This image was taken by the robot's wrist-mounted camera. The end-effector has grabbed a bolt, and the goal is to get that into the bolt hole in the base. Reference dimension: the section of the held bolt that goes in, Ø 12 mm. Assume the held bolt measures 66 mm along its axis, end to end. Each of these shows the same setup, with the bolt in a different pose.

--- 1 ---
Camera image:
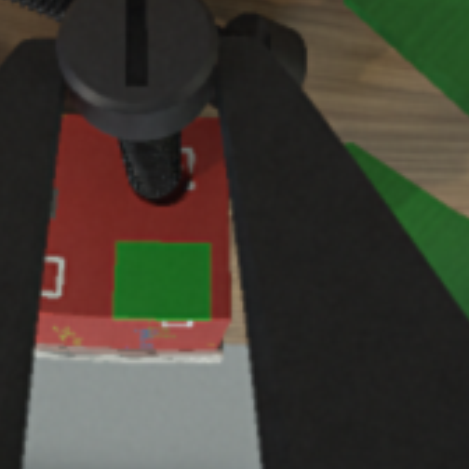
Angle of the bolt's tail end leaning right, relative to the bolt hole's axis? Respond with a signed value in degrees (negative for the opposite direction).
-2

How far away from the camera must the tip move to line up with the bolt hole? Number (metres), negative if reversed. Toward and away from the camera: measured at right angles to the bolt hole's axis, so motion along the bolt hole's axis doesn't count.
0.0000

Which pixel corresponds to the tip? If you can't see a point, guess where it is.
(154, 172)

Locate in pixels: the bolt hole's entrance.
(162, 175)

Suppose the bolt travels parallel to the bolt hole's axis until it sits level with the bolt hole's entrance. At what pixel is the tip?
(154, 175)

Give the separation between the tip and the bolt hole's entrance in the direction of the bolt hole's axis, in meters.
0.0012

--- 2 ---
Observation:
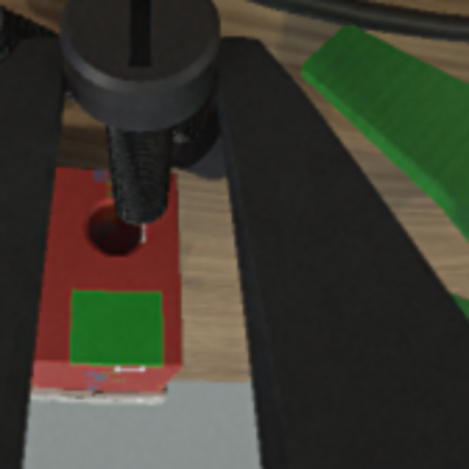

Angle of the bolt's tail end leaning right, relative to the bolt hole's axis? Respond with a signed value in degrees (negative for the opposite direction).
-5

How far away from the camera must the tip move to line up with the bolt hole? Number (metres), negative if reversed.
-0.0017

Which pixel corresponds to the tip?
(140, 201)

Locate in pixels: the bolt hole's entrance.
(116, 227)

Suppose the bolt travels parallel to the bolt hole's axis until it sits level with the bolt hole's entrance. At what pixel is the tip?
(135, 223)

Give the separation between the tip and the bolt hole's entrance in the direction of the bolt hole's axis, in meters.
0.0139

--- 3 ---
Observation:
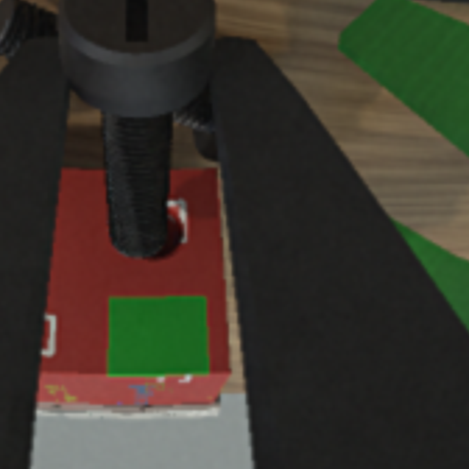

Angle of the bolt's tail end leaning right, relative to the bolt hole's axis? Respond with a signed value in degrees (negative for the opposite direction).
0

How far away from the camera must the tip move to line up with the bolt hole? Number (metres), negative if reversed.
+0.0038

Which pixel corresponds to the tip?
(138, 235)

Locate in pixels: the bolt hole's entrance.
(154, 228)

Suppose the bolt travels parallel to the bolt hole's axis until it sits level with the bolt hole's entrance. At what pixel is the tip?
(138, 244)

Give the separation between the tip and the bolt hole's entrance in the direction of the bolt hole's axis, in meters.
0.0054

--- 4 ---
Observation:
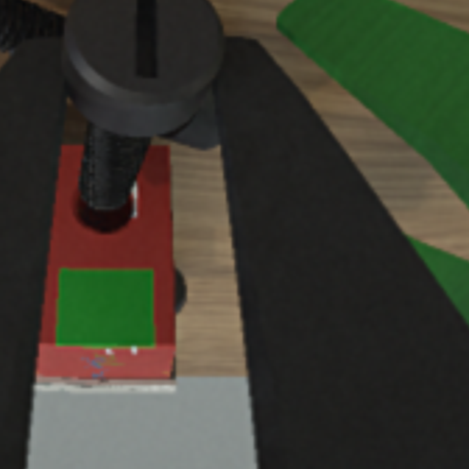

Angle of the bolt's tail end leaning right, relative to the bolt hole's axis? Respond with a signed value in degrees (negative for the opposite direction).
+7

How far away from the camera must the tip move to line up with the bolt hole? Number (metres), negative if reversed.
-0.0021

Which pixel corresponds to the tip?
(105, 186)

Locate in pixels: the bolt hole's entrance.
(106, 203)

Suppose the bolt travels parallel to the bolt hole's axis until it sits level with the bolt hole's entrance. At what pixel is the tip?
(106, 194)

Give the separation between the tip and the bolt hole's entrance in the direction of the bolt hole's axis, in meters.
0.0047

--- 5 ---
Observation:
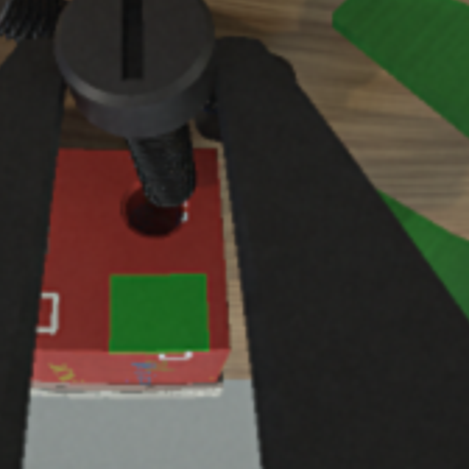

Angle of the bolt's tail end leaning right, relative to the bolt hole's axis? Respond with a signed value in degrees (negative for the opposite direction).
-5

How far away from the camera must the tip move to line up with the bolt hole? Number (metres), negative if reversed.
-0.0044

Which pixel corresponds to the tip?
(169, 182)

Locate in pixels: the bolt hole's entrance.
(155, 207)

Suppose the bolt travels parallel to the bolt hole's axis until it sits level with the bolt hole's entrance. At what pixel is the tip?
(169, 189)

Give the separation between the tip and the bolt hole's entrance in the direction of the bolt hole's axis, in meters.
0.0036

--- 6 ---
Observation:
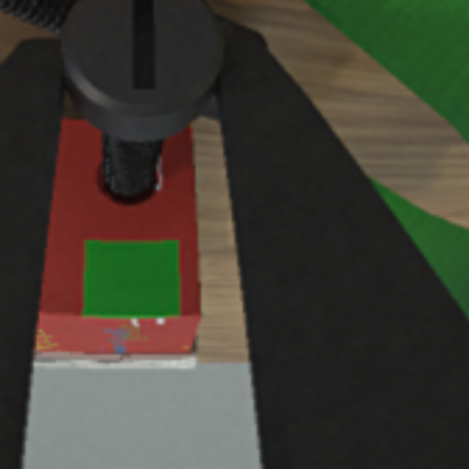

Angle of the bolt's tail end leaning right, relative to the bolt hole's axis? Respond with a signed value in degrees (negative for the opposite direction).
+2

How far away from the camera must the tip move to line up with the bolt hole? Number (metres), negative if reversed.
0.0000

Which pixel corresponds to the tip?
(129, 169)

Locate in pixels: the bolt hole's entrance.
(130, 175)

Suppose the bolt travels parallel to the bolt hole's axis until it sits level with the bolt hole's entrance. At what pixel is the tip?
(129, 175)

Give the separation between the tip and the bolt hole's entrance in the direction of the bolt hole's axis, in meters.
0.0032

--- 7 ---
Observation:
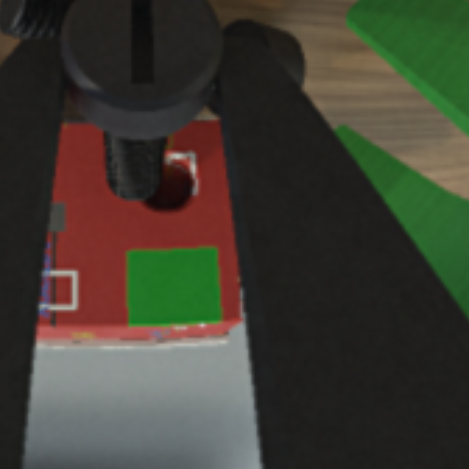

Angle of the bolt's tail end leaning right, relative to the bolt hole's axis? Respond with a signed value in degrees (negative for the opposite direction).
+2

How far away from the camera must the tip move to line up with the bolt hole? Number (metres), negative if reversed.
+0.0006

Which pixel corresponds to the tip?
(133, 177)

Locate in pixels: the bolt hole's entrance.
(166, 181)

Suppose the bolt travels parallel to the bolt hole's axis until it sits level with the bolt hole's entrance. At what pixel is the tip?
(133, 183)

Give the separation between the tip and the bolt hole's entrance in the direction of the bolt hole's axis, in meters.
0.0051

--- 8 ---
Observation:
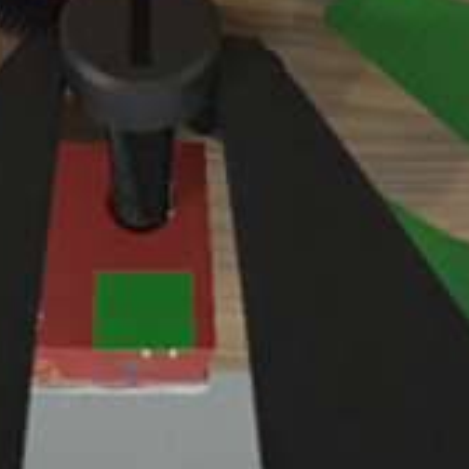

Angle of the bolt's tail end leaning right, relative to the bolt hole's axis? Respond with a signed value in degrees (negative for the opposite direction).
0

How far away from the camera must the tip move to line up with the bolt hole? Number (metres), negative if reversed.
0.0000

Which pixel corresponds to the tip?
(140, 201)

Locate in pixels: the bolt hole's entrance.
(141, 202)

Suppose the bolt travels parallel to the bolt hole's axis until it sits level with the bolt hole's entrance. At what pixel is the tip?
(141, 202)

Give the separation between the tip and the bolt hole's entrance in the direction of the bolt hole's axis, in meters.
0.0005
